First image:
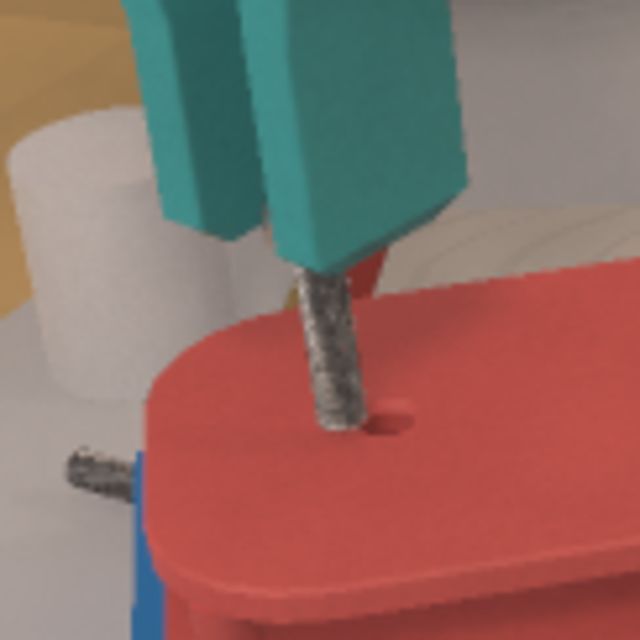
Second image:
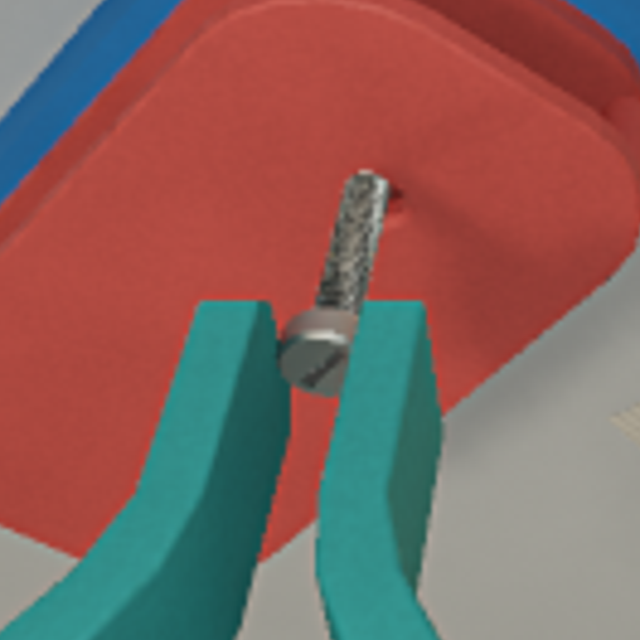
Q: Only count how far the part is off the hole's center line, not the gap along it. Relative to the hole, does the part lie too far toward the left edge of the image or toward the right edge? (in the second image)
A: It lies too far toward the left edge.
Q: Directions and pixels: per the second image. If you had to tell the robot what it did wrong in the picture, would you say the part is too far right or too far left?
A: I'd say it's too far left.
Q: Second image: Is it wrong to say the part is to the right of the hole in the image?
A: Yes
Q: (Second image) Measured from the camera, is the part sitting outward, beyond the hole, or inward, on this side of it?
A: Inward
